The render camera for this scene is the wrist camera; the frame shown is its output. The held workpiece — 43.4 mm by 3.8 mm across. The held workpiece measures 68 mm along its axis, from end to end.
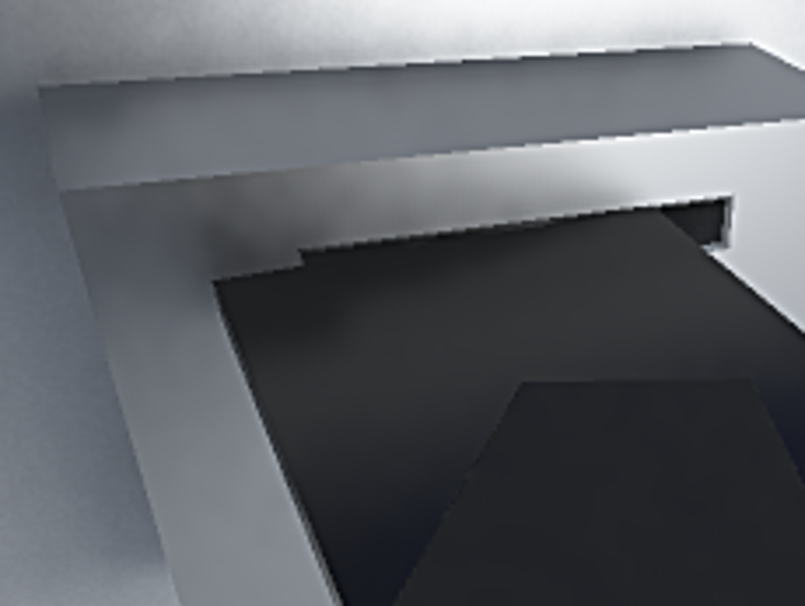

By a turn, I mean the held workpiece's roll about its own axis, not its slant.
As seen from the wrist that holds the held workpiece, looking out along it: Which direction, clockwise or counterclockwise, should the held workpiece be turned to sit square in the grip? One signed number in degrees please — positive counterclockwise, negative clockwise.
2
